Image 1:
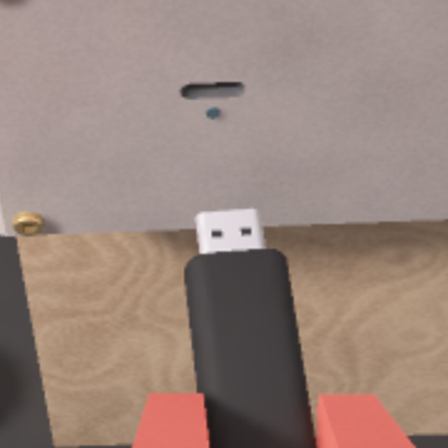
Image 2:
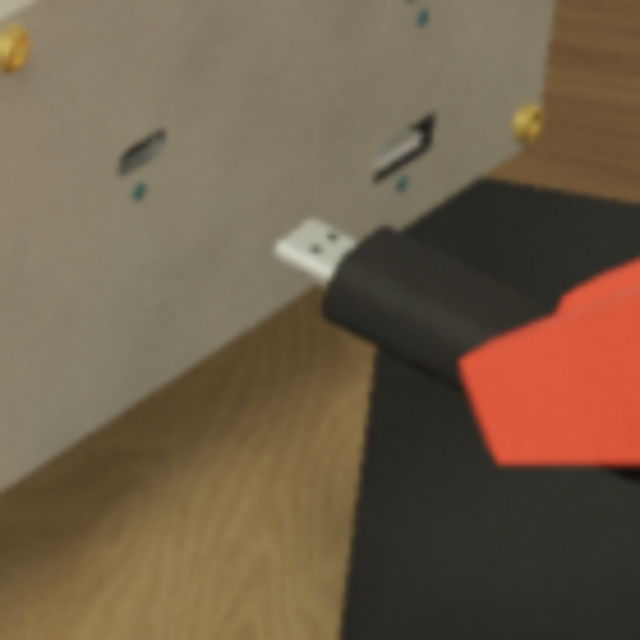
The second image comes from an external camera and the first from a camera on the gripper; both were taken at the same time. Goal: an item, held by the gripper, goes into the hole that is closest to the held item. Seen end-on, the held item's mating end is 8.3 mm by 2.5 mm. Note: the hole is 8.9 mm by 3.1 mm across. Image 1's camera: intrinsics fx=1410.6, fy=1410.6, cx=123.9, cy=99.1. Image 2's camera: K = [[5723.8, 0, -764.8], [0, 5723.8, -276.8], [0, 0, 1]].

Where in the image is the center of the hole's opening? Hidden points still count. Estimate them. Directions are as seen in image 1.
(213, 90)
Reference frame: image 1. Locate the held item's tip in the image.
(227, 213)
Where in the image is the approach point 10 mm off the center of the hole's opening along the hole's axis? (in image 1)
(217, 148)
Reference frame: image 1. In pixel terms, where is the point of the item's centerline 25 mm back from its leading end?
(253, 402)
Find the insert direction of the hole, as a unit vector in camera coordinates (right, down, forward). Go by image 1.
[-0.01, -0.75, 0.66]
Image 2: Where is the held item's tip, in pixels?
(292, 238)
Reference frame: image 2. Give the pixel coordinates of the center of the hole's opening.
(141, 153)
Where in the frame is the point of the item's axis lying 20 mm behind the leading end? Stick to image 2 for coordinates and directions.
(466, 330)
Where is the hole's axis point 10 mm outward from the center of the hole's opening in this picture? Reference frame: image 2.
(224, 186)
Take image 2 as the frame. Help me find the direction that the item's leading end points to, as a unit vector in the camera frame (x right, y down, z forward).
[-0.77, -0.41, 0.48]
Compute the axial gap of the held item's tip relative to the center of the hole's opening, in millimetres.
18 mm
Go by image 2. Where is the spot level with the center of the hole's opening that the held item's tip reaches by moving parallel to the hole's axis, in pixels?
(143, 179)
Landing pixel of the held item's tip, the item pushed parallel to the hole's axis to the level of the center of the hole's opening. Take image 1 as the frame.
(219, 106)
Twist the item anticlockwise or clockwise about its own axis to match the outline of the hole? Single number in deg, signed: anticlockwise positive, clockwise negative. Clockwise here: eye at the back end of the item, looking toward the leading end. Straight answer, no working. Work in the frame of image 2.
2
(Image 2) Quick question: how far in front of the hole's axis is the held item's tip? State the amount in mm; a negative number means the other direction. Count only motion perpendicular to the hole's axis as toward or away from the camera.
-2
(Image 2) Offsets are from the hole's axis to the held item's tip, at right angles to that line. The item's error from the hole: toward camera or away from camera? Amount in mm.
Away from camera, 2 mm.
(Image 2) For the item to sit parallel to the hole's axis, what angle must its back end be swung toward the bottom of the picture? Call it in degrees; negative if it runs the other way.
-6
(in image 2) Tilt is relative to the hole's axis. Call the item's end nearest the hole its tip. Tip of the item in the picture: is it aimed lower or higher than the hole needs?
higher
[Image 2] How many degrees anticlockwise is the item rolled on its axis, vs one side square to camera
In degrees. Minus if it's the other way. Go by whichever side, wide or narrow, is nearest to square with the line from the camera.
31
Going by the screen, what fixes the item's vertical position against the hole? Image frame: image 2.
Bring it higher
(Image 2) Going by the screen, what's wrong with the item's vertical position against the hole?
It's low
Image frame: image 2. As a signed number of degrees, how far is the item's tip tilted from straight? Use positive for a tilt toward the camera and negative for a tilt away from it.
+8°
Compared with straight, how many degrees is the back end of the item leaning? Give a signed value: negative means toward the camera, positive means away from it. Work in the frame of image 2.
+8°
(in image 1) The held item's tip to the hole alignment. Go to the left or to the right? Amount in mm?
left, 1 mm
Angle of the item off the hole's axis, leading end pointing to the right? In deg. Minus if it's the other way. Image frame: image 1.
-3
